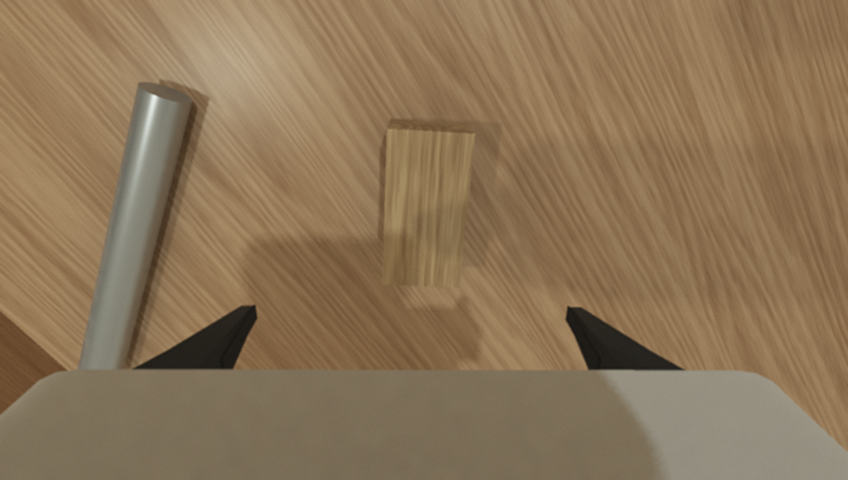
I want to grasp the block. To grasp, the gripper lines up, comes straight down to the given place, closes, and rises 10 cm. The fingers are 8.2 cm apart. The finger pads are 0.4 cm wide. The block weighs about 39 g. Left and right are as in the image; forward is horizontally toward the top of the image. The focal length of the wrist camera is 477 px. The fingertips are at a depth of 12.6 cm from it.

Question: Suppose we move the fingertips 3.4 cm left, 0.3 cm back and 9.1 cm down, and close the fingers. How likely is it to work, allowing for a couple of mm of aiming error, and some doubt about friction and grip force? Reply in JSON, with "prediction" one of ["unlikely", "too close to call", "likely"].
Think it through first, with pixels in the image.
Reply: Open fingertips: (242, 210) and (428, 212)
Their height above the table: 1.7 cm
Way in: a finger hits the block at (430, 225).
Answer: {"prediction": "unlikely"}
